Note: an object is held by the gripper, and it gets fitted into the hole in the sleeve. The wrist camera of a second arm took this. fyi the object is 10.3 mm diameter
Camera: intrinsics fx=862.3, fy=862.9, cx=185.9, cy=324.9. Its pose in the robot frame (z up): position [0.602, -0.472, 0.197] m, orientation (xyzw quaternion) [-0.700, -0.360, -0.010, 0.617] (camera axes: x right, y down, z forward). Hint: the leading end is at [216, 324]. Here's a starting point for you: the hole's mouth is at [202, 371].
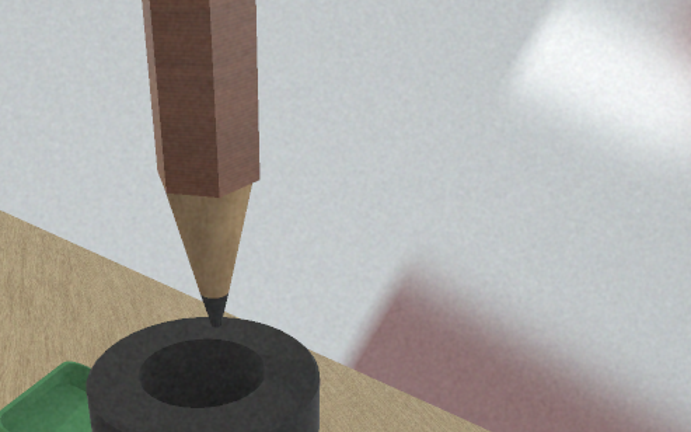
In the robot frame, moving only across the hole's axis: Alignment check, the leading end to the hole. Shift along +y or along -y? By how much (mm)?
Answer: -y, 4.2 mm

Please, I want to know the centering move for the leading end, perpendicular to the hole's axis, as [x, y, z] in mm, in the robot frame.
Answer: [1.6, -4.2, -1.9]

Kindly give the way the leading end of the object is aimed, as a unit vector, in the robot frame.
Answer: [0.24, 0.53, -0.81]

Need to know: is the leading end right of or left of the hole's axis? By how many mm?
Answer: right, 1.8 mm

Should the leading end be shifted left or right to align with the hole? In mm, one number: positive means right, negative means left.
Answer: -1.8

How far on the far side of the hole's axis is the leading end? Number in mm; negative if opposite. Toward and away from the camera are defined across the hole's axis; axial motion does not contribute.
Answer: 4.6

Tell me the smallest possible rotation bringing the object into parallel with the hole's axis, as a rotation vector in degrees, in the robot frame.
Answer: [-3, -2, -2]

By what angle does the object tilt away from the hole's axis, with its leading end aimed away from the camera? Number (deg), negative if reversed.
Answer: 3.9

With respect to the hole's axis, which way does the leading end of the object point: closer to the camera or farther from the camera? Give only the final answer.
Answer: farther
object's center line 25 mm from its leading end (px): [203, 93]
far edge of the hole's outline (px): [200, 339]
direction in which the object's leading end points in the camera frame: [0.07, 0.83, 0.55]
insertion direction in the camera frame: [0.06, 0.87, 0.49]
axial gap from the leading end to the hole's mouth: 2.8 mm
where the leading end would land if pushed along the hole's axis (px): [217, 347]
